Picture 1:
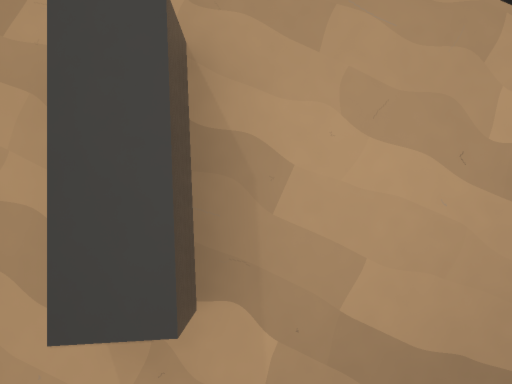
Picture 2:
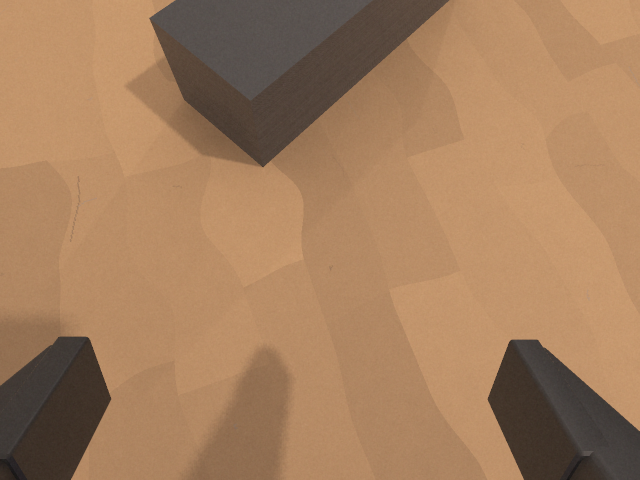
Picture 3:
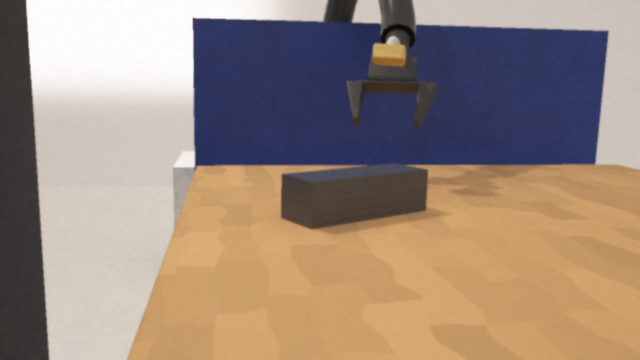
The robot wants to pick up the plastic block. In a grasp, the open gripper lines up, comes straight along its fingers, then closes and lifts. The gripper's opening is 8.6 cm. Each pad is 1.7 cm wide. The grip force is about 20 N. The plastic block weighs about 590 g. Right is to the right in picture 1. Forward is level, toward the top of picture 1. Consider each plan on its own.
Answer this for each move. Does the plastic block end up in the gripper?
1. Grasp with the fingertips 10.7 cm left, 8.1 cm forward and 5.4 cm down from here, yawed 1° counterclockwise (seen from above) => No
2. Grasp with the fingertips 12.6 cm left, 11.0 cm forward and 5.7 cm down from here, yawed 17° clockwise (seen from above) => No
